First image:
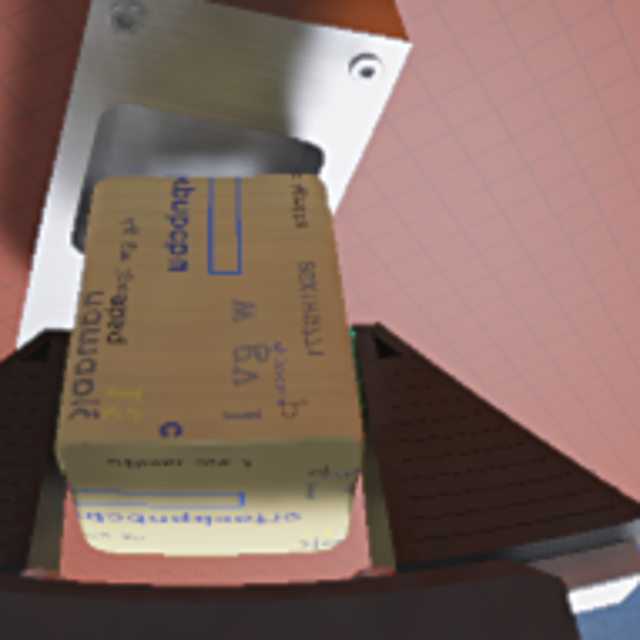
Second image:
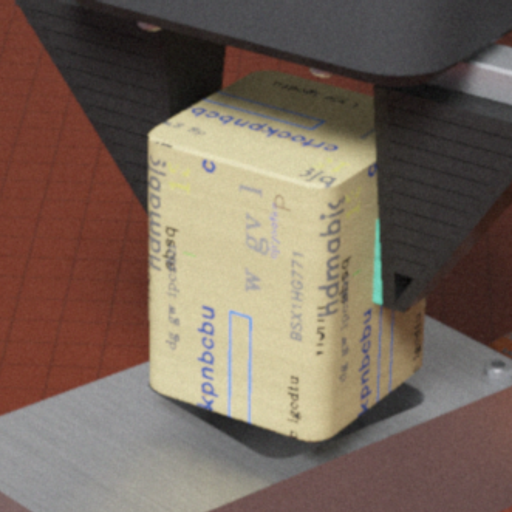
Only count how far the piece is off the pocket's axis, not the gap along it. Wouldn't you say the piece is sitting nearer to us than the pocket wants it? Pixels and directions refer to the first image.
No
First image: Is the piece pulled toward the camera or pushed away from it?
pushed
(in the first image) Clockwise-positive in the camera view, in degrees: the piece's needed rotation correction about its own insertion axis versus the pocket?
16°
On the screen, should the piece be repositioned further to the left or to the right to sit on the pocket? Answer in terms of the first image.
It should be repositioned further to the left.
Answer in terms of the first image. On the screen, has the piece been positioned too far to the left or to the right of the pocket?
It has been positioned too far to the right.
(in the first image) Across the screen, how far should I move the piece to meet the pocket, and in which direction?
4 mm to the left
